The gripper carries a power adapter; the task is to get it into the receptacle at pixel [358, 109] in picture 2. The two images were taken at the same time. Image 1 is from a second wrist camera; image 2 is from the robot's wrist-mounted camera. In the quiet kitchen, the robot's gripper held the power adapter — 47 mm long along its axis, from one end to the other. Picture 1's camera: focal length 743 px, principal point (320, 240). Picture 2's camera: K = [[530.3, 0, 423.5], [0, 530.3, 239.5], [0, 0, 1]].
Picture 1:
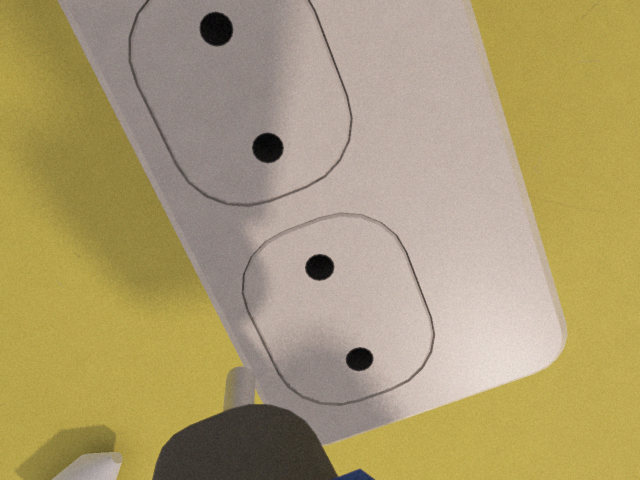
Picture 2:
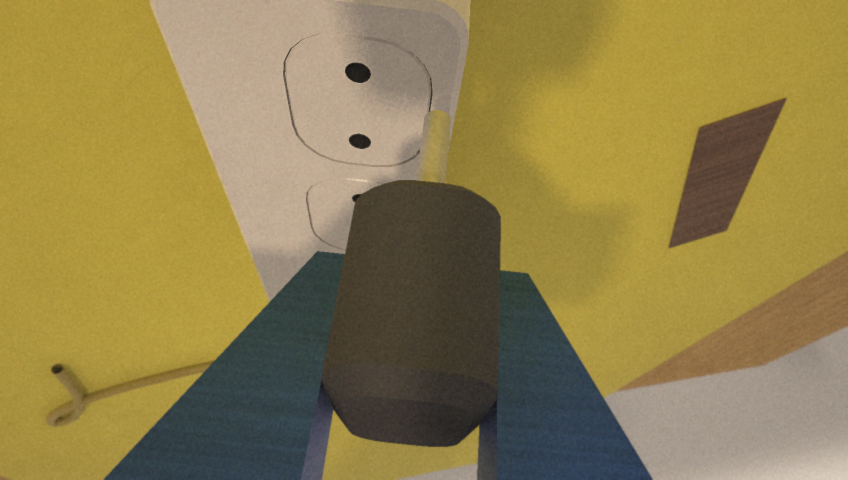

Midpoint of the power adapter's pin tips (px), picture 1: (267, 424)
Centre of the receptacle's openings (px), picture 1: (340, 314)
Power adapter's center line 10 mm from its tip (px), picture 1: (266, 466)
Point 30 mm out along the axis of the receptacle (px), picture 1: (355, 422)
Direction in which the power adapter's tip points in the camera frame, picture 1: [-0.06, -0.37, 0.93]
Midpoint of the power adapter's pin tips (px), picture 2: (433, 155)
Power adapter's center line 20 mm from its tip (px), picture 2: (423, 252)
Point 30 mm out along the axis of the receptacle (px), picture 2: (335, 236)
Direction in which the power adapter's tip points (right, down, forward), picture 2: [0.09, -0.85, 0.51]
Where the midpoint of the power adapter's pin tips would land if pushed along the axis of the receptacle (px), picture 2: (438, 96)
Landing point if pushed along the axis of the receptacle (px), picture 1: (269, 372)

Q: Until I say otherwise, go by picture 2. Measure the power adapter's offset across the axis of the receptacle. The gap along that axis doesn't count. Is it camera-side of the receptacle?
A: Yes.

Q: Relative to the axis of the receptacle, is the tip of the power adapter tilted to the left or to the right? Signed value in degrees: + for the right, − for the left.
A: 1

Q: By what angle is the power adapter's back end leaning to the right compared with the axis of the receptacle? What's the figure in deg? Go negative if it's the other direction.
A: -1

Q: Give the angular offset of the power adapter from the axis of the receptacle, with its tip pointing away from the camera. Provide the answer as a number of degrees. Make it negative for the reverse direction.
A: 0

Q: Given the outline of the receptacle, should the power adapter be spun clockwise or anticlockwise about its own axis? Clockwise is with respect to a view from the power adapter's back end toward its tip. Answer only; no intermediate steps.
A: Clockwise

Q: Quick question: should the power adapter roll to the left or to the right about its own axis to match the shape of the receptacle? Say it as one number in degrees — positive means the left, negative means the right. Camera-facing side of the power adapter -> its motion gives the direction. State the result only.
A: -2

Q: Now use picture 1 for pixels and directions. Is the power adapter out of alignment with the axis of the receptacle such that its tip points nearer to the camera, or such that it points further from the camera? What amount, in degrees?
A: 1 degree further
